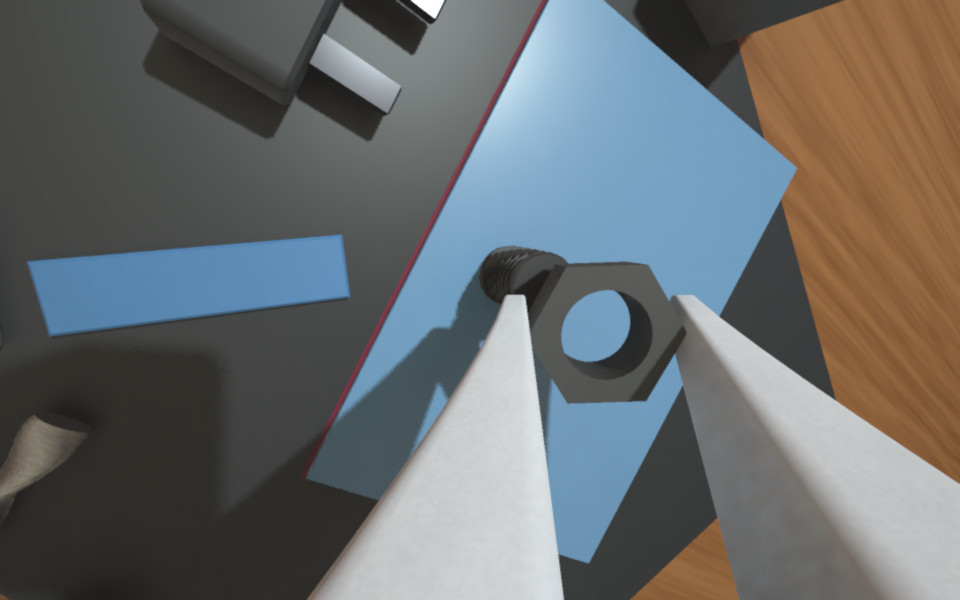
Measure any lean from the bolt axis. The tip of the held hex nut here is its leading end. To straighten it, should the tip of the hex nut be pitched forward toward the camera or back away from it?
The tip should be pitched forward toward the camera.
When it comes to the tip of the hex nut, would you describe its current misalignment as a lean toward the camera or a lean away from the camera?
Away
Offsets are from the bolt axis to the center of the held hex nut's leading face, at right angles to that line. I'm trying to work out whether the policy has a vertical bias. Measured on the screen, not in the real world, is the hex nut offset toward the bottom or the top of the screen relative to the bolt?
Bottom
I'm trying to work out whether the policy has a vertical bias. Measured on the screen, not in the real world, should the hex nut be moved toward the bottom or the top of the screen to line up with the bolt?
Top
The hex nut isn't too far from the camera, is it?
Yes, it is.
